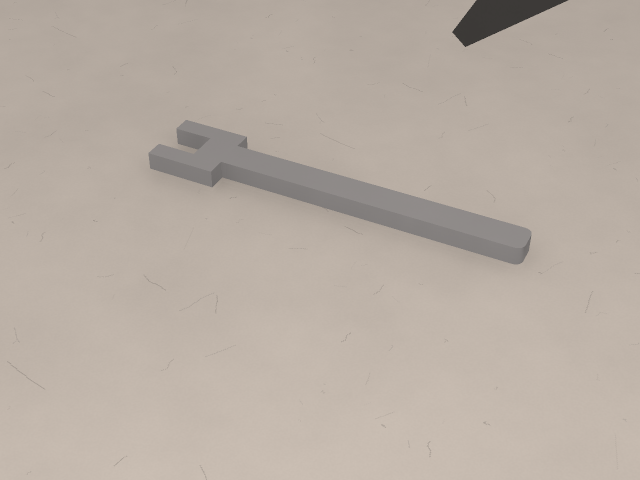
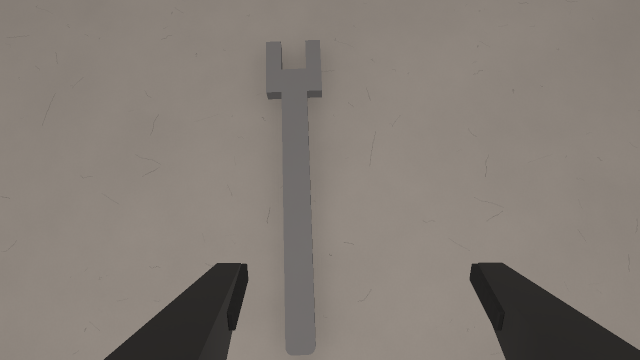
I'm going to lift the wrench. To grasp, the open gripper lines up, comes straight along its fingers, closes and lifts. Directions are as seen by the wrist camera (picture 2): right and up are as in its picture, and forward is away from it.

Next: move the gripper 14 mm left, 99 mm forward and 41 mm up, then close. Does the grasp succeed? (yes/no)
no

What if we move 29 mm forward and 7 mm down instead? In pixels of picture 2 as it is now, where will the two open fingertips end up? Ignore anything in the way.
(260, 273) and (442, 272)

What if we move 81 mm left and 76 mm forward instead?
(100, 237) and (240, 237)

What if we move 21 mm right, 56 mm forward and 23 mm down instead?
(320, 300) and (475, 299)

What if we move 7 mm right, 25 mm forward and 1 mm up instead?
(280, 254) and (467, 254)

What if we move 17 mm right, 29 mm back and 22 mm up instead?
(302, 199) and (587, 199)

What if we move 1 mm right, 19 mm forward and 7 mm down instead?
(259, 282) and (453, 282)

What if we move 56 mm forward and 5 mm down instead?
(269, 256) and (424, 256)
